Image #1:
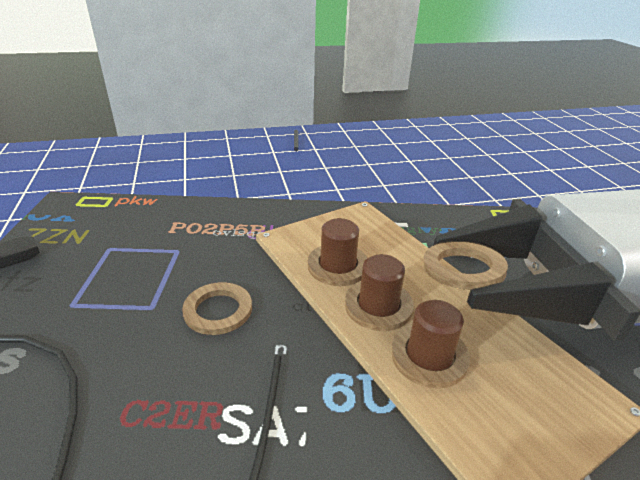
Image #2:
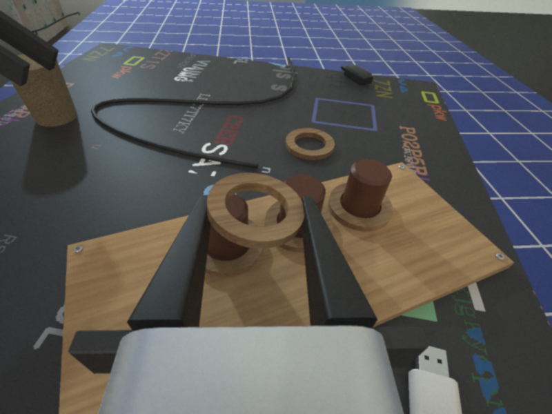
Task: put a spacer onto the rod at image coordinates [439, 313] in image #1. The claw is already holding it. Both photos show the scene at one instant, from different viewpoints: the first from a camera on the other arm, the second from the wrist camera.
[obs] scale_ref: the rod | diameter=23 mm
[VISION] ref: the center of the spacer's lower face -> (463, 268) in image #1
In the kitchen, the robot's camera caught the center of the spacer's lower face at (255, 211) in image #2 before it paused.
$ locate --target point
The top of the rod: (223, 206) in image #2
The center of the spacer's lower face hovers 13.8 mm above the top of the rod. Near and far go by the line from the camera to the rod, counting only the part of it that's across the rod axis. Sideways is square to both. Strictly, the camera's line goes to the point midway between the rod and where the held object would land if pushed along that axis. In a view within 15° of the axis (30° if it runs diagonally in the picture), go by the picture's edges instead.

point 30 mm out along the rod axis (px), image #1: (452, 264)
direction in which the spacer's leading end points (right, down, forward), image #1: [0.03, 0.89, 0.46]
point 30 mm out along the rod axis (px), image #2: (218, 154)
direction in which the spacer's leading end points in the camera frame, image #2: [-0.20, 0.72, 0.67]
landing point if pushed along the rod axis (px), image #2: (255, 232)
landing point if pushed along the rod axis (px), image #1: (457, 289)

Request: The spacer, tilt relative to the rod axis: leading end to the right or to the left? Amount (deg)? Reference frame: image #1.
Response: right, 6°

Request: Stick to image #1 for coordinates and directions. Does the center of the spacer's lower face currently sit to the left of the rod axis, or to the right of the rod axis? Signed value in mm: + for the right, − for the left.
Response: 5.3

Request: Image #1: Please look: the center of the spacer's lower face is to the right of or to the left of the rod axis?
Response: right

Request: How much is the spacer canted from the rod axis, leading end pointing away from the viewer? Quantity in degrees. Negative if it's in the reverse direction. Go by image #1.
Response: -6

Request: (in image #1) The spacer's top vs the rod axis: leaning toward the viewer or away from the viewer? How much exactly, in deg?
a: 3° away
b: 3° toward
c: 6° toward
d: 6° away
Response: d

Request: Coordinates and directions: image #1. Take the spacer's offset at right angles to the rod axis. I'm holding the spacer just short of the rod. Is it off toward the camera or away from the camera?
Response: It's off away from the camera.

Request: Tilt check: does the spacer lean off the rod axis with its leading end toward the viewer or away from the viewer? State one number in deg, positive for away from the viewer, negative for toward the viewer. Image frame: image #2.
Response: -1

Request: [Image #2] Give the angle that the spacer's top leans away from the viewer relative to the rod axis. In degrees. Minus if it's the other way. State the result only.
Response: 1
